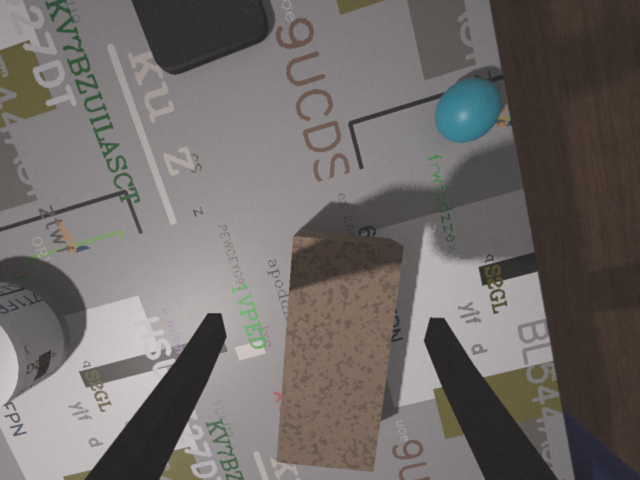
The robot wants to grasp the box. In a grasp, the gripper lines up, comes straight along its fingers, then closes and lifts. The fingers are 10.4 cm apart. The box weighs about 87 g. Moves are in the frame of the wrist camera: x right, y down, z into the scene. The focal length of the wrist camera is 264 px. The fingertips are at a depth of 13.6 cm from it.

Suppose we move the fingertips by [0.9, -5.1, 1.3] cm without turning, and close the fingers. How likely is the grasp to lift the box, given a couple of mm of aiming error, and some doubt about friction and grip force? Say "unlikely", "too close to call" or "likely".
unlikely

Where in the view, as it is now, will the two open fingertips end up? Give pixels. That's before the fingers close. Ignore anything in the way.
[248, 229] and [433, 231]

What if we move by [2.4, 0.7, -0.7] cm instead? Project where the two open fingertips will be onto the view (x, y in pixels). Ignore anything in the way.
[267, 344] and [481, 349]

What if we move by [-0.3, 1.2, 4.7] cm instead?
[244, 320] and [394, 323]

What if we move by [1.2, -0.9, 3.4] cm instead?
[262, 295] and [424, 297]
